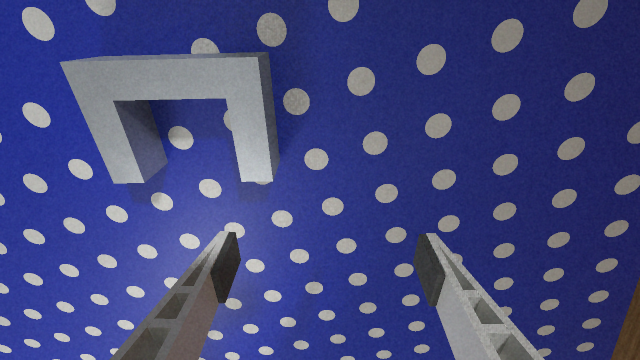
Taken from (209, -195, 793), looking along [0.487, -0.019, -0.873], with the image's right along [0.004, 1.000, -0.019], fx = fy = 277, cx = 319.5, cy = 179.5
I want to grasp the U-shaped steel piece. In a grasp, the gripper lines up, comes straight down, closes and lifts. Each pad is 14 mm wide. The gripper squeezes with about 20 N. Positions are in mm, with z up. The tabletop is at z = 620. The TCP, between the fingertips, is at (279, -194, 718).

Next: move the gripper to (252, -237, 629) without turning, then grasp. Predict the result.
It's held firmly, and lifts cleanly.
